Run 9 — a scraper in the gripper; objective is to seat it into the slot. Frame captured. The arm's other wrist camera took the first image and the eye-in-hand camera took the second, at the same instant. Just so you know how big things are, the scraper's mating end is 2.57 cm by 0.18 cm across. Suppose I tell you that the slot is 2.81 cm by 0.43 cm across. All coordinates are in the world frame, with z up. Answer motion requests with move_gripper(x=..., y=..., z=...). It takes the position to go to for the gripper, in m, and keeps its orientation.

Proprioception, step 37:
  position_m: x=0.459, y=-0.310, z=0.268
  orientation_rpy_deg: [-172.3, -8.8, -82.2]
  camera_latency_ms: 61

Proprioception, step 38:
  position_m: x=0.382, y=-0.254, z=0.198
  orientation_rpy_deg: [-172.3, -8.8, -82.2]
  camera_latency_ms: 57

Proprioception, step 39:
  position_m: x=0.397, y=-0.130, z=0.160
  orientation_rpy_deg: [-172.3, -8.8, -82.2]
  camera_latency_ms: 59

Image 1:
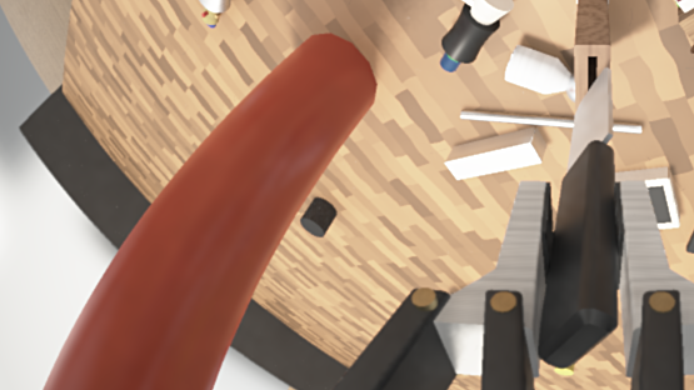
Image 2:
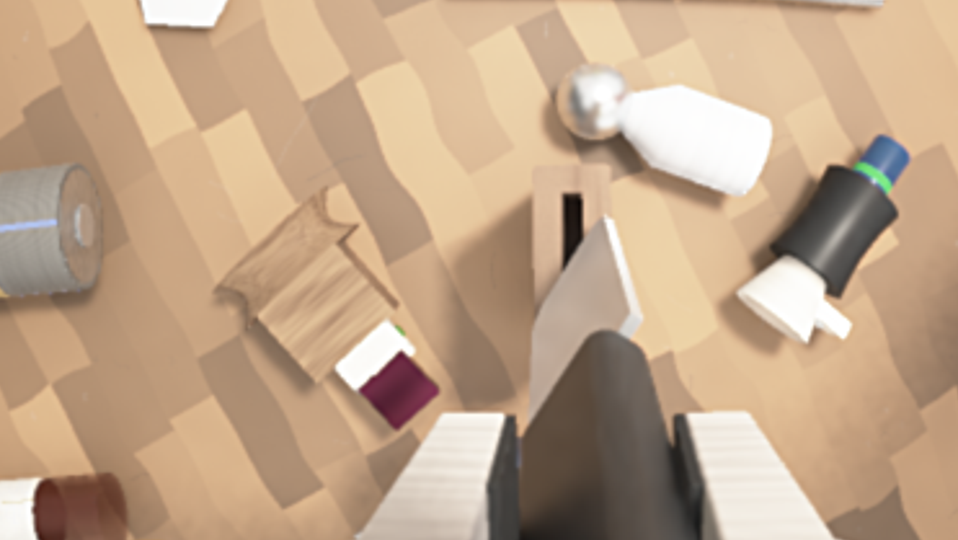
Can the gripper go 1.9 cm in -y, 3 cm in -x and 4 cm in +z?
move_gripper(x=0.367, y=-0.149, z=0.200)

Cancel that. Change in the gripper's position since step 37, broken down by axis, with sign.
x=-0.062, y=0.180, z=-0.108
